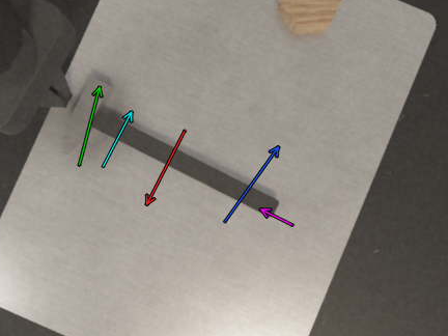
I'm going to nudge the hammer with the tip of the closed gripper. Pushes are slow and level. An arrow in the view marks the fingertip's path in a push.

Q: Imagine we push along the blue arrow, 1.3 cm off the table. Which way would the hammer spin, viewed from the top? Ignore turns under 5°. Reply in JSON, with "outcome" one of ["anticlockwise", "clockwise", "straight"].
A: {"outcome": "anticlockwise"}

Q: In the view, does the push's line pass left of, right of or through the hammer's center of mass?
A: Right of it

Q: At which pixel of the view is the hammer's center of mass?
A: [101, 119]

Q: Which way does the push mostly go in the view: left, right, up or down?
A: up
